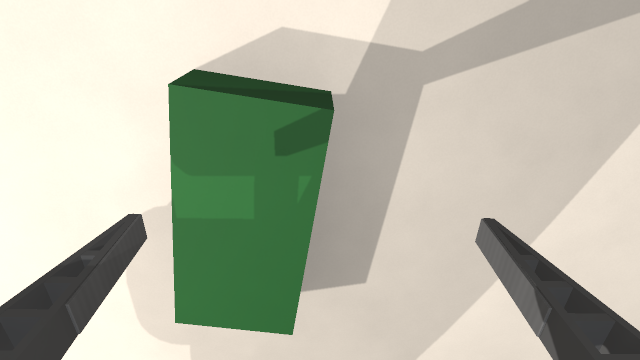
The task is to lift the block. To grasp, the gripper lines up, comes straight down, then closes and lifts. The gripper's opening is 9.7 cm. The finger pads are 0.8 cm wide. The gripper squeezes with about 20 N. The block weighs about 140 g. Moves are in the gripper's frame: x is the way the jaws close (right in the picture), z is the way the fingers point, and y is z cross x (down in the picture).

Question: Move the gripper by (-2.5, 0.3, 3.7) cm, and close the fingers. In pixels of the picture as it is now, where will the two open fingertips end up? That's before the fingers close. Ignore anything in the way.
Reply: (121, 177) and (372, 180)

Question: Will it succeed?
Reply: Yes

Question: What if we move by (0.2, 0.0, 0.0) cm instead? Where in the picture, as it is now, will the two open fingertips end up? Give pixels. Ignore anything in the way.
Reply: (150, 226) and (483, 230)

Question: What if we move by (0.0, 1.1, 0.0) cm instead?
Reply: (152, 256) and (469, 259)

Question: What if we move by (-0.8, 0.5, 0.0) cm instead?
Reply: (122, 240) and (449, 244)

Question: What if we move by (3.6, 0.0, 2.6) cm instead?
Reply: (278, 186) and (548, 189)
